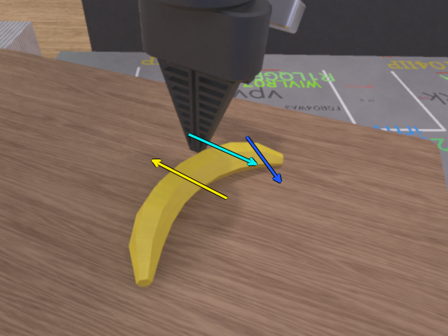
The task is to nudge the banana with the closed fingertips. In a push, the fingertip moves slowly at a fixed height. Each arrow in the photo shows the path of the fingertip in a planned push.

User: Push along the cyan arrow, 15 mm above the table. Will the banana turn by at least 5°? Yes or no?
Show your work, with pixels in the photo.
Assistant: The push goes from (189, 134) to (255, 163).
In the photo, it goes mostly right.
The center of mass is at (195, 185).
The push's line passes above the center of mass.
Pushing right, above the center of mass, turns it clockwise.
Answer: Yes
